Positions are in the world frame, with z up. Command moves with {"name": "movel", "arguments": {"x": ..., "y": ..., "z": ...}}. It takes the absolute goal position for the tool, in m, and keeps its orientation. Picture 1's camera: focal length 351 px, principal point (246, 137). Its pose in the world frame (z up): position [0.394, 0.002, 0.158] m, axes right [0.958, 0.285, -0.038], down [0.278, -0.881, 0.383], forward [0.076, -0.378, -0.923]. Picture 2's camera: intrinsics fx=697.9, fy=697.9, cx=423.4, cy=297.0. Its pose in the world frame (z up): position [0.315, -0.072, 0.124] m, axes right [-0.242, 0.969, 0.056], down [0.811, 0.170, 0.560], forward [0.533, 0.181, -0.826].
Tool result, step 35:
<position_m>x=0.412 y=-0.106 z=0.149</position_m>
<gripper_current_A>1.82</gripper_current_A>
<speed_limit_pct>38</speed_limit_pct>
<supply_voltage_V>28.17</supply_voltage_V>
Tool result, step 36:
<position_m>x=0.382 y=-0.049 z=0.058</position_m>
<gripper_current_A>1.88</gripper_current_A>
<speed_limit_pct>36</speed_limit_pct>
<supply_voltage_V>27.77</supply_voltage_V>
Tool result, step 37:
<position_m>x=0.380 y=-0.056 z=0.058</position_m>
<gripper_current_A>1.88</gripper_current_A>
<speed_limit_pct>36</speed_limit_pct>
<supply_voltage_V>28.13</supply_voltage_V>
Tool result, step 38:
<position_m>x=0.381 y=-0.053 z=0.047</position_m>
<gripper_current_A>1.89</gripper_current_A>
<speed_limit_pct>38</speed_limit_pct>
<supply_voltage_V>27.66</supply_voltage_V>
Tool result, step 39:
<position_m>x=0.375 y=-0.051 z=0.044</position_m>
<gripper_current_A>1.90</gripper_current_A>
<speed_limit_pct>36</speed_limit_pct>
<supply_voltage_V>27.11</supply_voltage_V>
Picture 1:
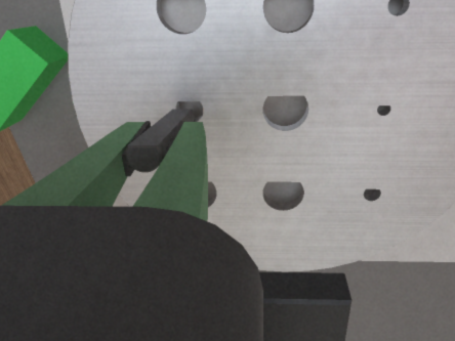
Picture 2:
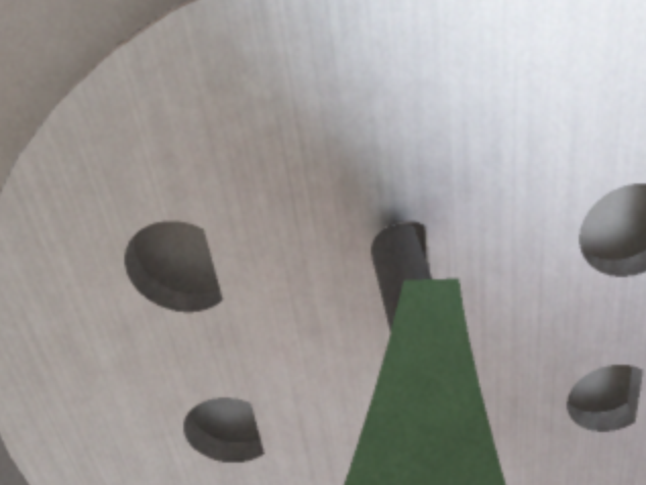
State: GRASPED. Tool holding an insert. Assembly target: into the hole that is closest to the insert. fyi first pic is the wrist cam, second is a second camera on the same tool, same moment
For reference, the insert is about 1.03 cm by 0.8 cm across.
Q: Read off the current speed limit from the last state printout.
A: 36%

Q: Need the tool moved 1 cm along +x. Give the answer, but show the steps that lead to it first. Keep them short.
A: Now at x=0.375 y=-0.051 z=0.044
Move by x=0.010 y=0.000 z=0.000
x: 0.375 + 0.010 = 0.385
y: -0.051 + 0.000 = -0.051
z: 0.044 + 0.000 = 0.044
Answer: {"name": "movel", "arguments": {"x": 0.385, "y": -0.051, "z": 0.044}}

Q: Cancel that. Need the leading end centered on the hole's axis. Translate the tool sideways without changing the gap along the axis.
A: {"name": "movel", "arguments": {"x": 0.377, "y": -0.049, "z": 0.044}}
